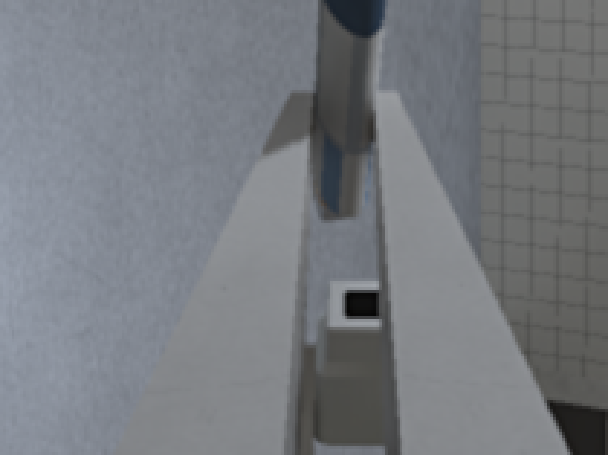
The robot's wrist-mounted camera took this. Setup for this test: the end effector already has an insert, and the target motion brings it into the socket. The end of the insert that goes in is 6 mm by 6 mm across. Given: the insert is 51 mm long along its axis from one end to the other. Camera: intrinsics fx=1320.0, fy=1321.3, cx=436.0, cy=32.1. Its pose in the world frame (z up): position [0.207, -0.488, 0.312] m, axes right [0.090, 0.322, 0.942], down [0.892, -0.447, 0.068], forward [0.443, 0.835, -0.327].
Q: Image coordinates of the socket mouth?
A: x=364, y=304

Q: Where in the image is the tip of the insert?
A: x=337, y=203

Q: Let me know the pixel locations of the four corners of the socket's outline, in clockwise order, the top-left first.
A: x=342, y=289, x=385, y=290, x=386, y=318, x=342, y=318

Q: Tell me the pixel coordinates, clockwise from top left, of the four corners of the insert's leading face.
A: x=310, y=190, x=352, y=183, x=364, y=216, x=320, y=224

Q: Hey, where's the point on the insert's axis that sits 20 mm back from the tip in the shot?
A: x=344, y=102

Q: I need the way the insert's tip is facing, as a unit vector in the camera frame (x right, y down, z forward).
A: [-0.10, 0.73, 0.68]

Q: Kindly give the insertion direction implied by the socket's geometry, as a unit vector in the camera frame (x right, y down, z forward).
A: [-0.06, 0.87, 0.49]

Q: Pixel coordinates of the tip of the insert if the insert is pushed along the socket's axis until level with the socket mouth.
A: x=333, y=349

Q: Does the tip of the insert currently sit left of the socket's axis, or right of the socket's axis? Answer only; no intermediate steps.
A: left

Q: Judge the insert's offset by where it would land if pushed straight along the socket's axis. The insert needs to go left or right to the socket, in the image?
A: Right

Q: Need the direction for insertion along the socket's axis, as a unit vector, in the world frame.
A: [0.99, 0.00, -0.15]

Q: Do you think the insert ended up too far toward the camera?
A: Yes

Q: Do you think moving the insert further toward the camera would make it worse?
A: Yes

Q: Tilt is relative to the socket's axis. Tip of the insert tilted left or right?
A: Left

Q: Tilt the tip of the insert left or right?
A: Right

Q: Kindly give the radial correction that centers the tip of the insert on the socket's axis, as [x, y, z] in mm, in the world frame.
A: [0.1, 11.0, 0.5]

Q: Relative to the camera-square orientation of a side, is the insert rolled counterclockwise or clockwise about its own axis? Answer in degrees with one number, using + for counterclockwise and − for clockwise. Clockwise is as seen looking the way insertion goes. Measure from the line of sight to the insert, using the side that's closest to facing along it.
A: 18

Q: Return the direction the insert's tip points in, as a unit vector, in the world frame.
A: [0.94, 0.21, -0.27]

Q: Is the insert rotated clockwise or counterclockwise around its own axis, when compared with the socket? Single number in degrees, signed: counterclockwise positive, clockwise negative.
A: 15

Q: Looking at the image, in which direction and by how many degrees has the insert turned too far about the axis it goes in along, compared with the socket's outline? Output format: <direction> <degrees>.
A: counterclockwise 15

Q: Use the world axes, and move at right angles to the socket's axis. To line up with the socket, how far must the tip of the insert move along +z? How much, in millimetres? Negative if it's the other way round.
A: 0

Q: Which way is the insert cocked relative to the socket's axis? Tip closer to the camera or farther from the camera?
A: farther

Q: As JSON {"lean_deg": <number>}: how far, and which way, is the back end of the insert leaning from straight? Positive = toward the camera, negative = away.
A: {"lean_deg": 14}

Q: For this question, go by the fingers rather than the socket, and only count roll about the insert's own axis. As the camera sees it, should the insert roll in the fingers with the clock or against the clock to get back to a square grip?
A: with the clock

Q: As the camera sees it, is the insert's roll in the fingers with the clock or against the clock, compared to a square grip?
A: against the clock

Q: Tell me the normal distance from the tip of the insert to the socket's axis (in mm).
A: 11
